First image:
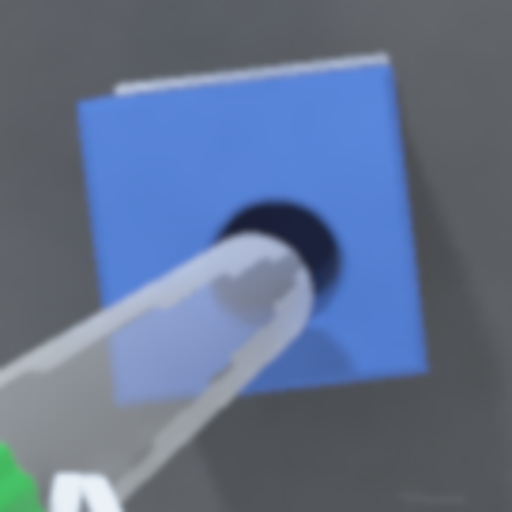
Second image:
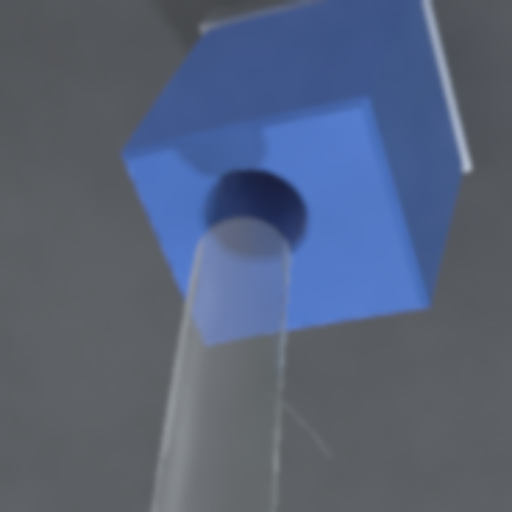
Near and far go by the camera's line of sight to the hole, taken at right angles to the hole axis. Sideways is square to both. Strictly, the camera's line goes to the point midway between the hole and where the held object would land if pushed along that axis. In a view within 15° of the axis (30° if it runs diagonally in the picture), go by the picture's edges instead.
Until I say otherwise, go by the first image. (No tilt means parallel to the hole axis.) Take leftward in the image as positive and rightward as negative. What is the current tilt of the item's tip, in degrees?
-11°

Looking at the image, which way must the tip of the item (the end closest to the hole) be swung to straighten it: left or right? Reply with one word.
left

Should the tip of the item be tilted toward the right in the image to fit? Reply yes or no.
no

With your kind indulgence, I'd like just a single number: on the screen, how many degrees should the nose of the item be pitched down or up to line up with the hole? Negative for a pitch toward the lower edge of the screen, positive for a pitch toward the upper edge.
-2°

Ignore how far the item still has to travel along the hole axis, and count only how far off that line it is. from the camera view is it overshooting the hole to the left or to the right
to the left

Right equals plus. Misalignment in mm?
-1.9 mm

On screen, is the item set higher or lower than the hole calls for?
lower

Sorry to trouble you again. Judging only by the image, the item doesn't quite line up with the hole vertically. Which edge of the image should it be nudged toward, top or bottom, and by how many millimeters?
Top, 1.2 mm
